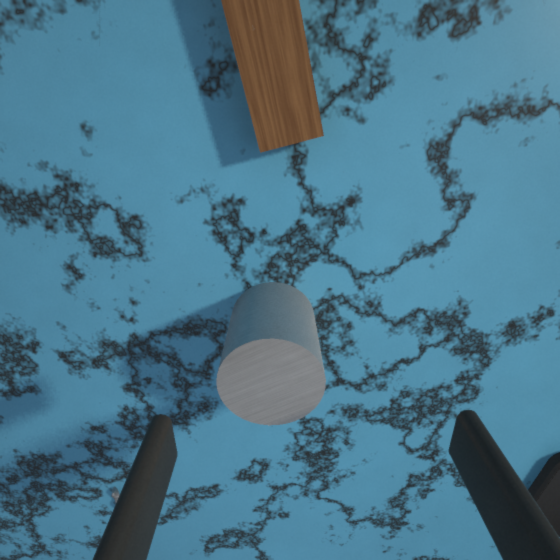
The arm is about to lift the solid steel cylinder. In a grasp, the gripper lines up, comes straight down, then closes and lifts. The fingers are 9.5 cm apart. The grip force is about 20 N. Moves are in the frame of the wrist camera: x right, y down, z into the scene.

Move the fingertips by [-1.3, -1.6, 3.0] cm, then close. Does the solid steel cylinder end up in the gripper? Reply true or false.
true

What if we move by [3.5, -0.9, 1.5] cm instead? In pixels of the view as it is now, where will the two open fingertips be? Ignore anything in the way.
[276, 393] and [522, 390]

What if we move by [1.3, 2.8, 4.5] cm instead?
[231, 453] and [433, 450]

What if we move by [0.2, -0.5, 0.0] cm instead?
[181, 420] and [456, 417]

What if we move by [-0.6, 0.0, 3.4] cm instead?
[185, 401] and [401, 398]

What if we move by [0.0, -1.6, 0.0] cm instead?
[175, 388] and [450, 384]

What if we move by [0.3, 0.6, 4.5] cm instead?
[209, 406] and [411, 403]
